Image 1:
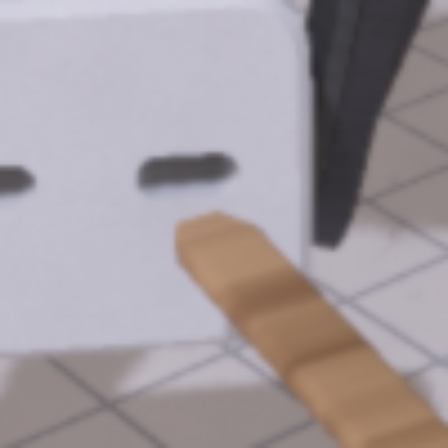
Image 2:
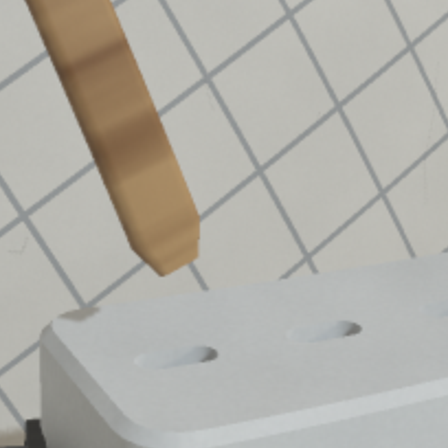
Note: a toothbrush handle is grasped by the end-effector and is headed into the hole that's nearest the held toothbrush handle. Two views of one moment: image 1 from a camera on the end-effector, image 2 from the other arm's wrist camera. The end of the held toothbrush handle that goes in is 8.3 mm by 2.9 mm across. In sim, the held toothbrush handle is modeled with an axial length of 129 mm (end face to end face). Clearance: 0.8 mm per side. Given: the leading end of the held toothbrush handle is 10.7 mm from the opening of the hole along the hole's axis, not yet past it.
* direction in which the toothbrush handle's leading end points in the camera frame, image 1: [-0.43, -0.48, 0.77]
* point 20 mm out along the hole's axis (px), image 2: [182, 181]
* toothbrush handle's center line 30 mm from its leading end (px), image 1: [364, 403]

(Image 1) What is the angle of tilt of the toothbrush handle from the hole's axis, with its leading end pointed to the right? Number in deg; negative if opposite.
-19
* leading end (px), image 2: [179, 265]

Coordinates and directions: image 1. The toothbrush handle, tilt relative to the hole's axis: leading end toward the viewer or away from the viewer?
toward

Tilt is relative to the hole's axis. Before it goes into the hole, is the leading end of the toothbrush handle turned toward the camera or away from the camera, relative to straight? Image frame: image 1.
toward
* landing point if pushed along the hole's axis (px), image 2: [175, 356]
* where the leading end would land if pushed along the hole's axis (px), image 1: [188, 178]
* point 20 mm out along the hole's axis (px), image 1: [208, 265]
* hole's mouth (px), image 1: [188, 176]
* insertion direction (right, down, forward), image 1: [-0.08, -0.40, 0.91]
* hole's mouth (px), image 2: [176, 357]
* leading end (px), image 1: [198, 224]
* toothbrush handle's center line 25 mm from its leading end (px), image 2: [89, 50]

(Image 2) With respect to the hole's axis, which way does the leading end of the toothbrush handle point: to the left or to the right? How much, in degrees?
right, 22 deg

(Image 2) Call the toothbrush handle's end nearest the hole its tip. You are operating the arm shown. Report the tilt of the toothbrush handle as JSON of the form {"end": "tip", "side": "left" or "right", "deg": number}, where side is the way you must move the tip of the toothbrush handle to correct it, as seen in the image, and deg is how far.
{"end": "tip", "side": "left", "deg": 22}
